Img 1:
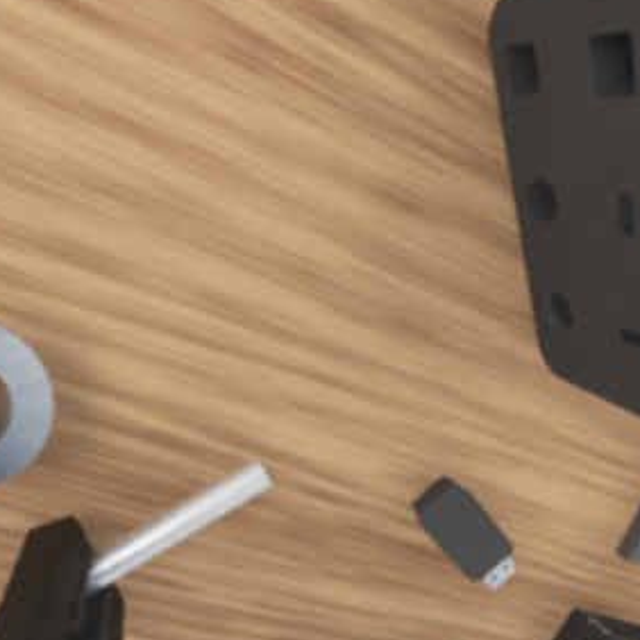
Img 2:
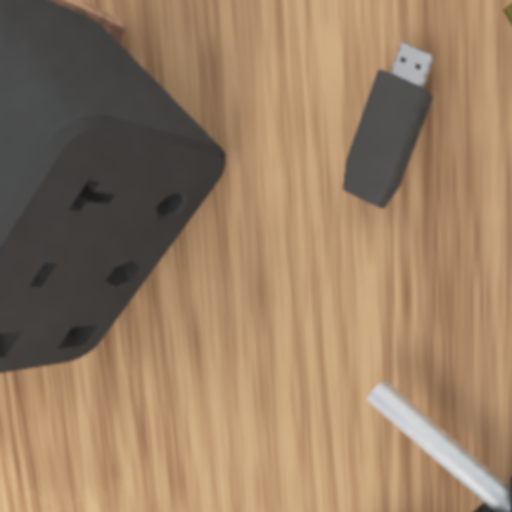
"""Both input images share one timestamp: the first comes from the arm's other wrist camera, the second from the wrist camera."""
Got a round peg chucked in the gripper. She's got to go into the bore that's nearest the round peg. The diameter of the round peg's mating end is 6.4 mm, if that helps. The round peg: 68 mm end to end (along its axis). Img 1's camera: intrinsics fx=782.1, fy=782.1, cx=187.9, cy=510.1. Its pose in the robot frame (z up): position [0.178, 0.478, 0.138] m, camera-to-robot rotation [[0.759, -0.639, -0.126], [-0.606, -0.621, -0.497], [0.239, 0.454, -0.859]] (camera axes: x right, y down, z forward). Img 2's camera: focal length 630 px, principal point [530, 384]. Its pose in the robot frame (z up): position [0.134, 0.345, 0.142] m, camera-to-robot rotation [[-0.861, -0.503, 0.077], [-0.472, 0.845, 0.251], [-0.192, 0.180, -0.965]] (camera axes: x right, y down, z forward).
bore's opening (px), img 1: [558, 311]
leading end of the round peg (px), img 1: [263, 471]
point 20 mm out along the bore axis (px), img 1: [463, 358]
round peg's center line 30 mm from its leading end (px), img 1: [129, 551]
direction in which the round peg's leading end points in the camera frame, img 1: [0.86, -0.51, -0.03]
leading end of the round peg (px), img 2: [376, 390]
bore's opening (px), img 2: [171, 206]
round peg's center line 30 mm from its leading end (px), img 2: [475, 475]
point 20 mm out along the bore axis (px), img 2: [232, 269]
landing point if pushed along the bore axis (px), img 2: [186, 195]
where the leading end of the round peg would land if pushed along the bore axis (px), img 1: [554, 326]
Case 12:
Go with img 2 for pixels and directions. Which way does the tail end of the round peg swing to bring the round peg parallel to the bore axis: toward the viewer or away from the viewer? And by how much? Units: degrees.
away, 2°
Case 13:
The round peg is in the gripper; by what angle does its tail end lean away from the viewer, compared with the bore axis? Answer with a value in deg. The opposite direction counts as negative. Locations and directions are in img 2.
-2
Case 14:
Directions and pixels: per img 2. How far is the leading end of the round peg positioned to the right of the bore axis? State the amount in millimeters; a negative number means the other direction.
+4
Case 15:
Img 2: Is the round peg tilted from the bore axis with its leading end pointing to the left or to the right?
left
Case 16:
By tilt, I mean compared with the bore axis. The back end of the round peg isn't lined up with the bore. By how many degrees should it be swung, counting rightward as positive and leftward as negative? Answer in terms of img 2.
-5°
